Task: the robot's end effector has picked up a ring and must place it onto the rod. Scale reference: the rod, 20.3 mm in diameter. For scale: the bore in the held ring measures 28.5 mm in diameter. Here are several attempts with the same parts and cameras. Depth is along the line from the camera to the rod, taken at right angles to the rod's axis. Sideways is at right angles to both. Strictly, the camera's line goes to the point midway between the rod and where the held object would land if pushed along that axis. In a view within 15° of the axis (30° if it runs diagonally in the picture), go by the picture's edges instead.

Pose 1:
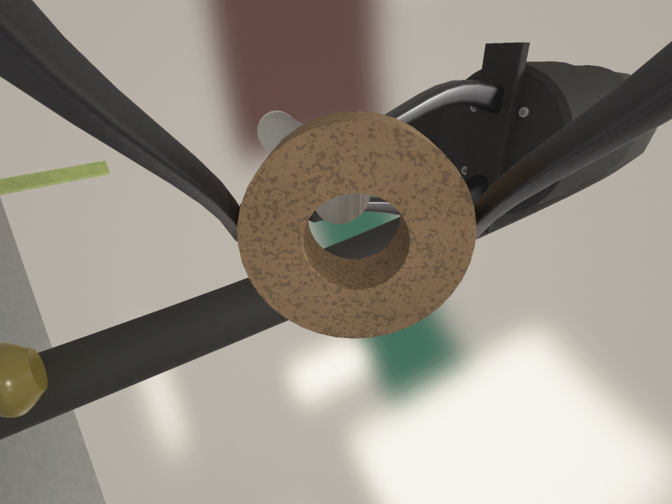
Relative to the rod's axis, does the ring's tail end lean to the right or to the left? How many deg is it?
left, 18 degrees
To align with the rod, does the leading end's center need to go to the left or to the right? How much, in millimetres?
left, 0.1 mm
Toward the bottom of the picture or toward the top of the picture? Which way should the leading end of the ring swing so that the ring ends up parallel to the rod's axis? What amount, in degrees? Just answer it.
0 degrees
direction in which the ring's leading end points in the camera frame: [0.02, -0.45, 0.89]

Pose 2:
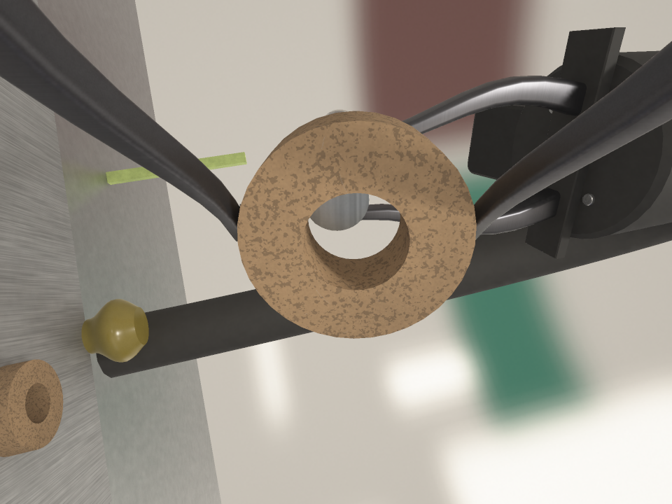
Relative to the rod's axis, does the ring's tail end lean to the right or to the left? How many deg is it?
0 degrees
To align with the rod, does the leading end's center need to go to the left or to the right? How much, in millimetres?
left, 5.4 mm
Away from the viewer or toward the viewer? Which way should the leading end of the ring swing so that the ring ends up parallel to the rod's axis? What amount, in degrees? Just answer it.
0 degrees
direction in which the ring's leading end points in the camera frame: [0.02, -0.45, 0.89]

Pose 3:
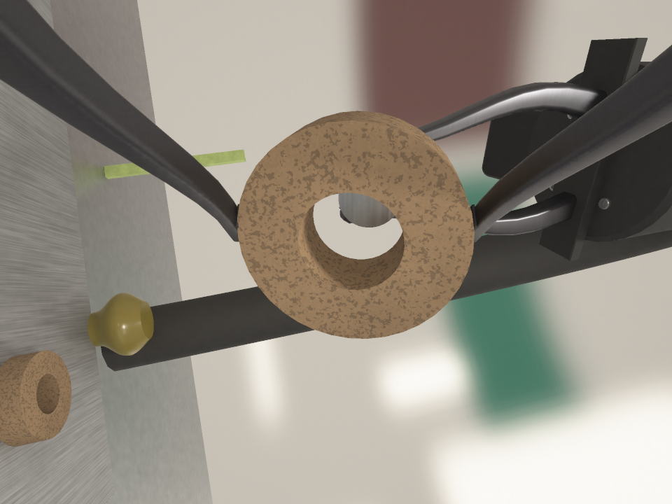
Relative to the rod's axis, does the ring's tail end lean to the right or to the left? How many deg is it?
left, 8 degrees
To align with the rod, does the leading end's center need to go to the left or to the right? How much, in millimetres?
right, 4.5 mm
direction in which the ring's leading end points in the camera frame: [0.17, -0.44, 0.88]

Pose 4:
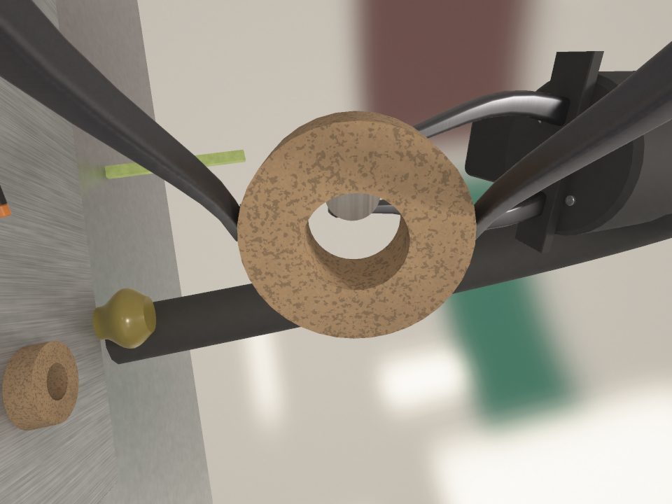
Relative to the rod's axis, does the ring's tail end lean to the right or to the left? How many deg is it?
0 degrees
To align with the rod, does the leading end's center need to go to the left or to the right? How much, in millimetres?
0.0 mm
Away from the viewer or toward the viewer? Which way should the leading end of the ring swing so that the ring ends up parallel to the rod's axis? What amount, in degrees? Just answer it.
0 degrees
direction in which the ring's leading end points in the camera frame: [0.02, -0.45, 0.89]

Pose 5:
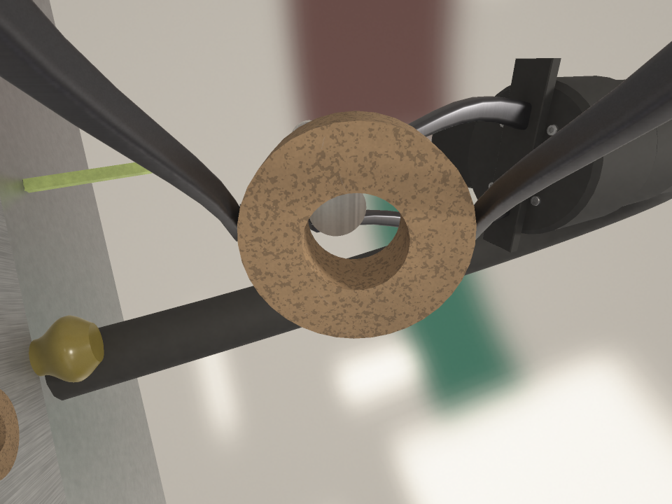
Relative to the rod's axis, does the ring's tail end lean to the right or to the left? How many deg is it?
left, 8 degrees
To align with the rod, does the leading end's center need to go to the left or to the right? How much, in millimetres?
left, 3.7 mm
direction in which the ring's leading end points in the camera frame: [0.02, -0.45, 0.89]

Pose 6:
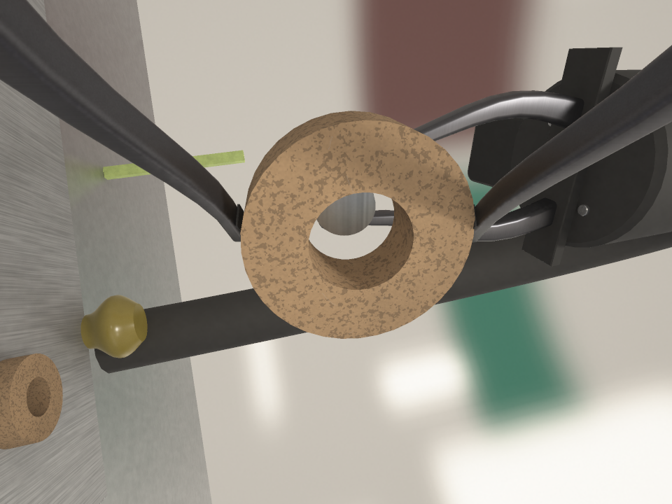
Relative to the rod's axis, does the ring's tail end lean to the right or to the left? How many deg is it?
right, 9 degrees
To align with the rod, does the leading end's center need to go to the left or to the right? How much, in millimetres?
left, 1.5 mm
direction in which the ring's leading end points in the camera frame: [-0.15, -0.44, 0.89]

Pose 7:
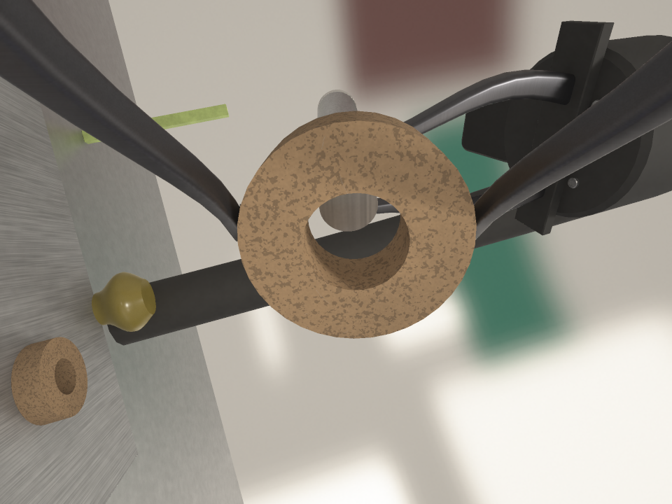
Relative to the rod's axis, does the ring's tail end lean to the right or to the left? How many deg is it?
left, 2 degrees
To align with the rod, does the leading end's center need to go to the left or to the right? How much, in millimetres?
left, 1.2 mm
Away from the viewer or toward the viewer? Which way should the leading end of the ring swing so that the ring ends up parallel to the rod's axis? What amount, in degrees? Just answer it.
toward, 8 degrees
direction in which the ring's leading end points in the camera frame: [0.02, -0.45, 0.89]

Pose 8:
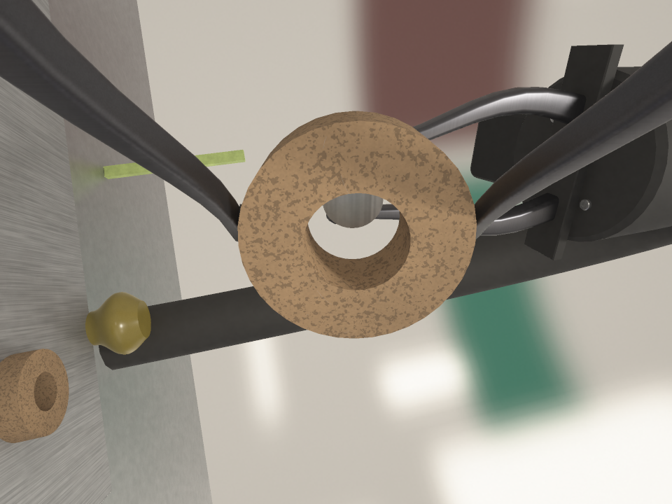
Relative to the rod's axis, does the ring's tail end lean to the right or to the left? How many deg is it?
right, 1 degree
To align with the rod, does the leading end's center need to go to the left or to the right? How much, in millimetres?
right, 0.1 mm
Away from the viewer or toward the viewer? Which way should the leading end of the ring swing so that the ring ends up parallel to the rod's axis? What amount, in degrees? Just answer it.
0 degrees
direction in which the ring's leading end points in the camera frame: [-0.01, -0.45, 0.89]
